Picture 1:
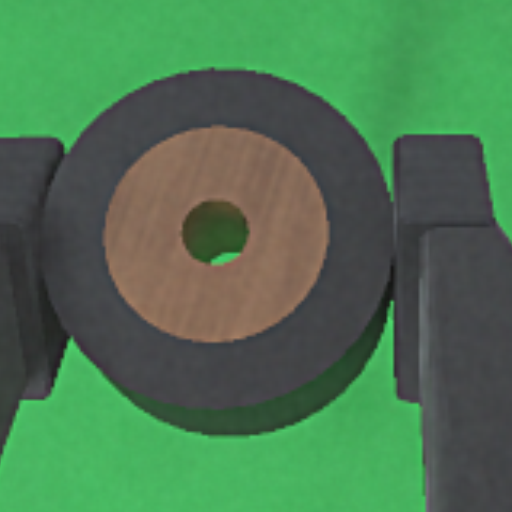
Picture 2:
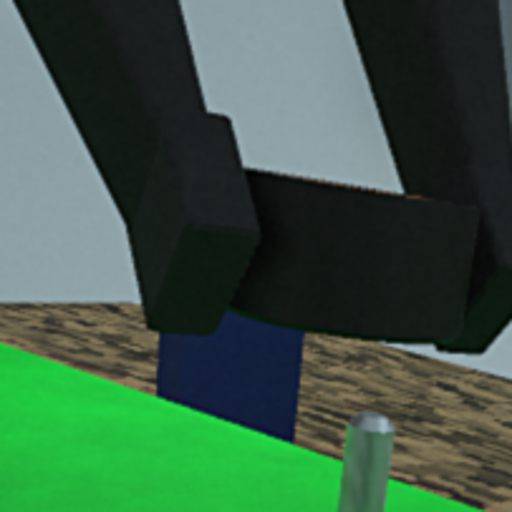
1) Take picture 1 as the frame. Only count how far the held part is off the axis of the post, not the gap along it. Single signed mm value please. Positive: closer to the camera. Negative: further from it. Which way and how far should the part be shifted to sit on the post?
-15.6
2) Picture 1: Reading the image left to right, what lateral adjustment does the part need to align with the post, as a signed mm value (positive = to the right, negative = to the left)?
+7.3 mm
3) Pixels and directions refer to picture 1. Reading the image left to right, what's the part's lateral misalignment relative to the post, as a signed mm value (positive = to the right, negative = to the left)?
-7.3 mm
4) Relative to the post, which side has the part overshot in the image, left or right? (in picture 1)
Left
